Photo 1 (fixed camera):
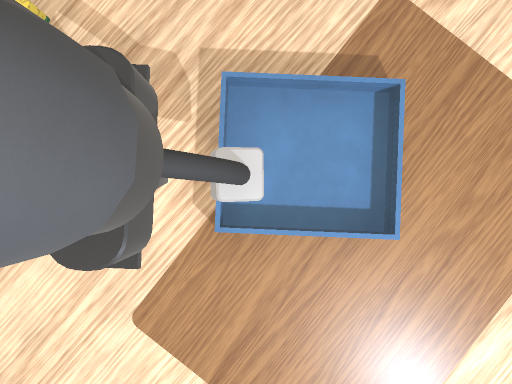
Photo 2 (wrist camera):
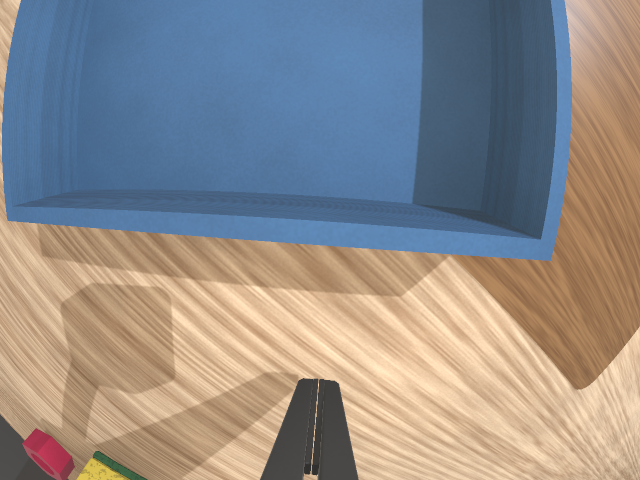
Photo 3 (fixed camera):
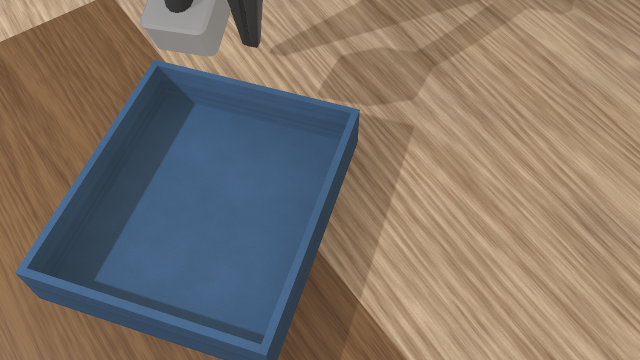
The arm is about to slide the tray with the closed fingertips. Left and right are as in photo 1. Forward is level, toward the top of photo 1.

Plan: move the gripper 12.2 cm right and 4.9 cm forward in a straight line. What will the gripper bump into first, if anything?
The tray
